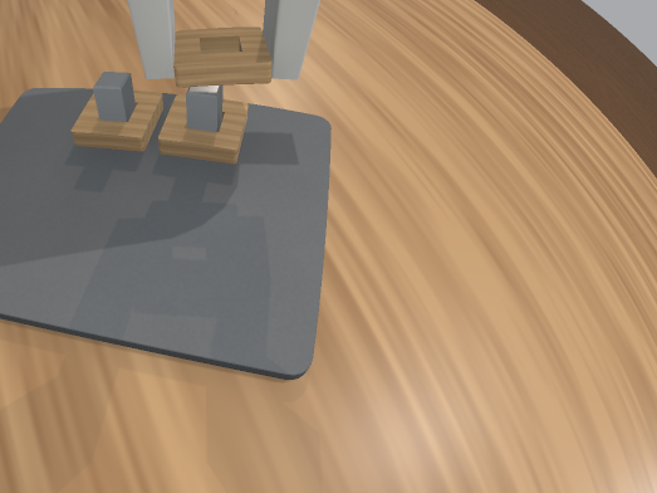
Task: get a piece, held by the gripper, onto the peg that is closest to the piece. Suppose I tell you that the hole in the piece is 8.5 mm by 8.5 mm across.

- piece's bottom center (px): [221, 64]
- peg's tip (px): [204, 86]
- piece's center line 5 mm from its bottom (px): [220, 44]
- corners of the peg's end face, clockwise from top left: [194, 77], [220, 80], [215, 95], [188, 92]
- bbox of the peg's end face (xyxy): [188, 77, 220, 95]
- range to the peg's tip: 10.9 cm
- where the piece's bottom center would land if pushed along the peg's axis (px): [220, 92]
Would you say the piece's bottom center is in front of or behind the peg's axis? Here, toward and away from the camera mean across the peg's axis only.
in front
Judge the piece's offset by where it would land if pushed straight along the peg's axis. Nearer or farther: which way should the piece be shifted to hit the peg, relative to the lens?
Farther
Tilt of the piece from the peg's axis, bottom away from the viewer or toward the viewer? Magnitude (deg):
4.9° toward
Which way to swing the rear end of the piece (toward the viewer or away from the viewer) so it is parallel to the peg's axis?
toward
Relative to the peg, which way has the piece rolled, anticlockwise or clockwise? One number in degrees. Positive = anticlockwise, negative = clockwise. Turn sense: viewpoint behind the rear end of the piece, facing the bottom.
13.2
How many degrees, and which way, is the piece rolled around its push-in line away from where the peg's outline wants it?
13.2° counterclockwise.
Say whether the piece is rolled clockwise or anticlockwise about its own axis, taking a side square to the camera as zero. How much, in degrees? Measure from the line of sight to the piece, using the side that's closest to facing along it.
1.7° anticlockwise
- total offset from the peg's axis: 4.5 mm
